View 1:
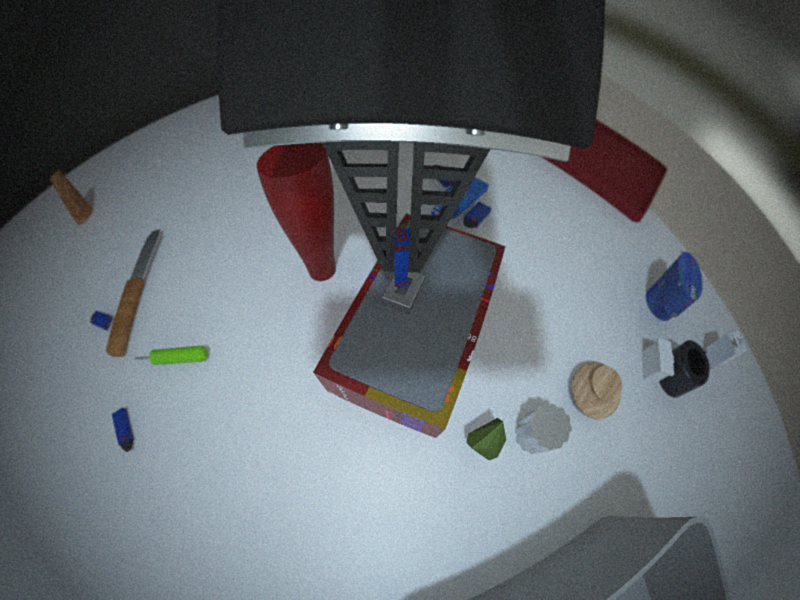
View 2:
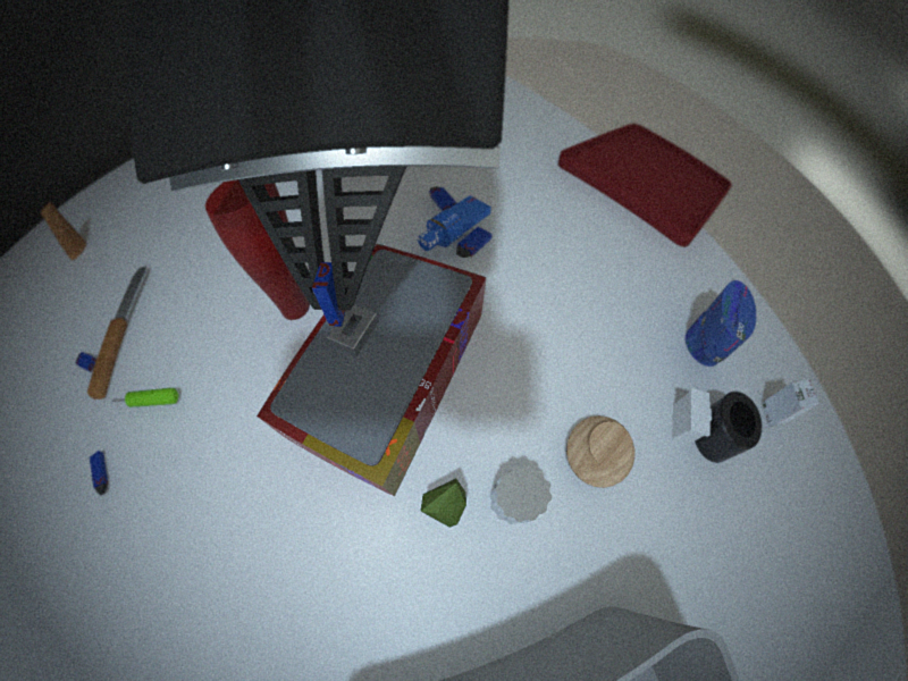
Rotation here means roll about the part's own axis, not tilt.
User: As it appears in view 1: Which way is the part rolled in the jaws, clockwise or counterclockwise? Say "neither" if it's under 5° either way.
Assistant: neither
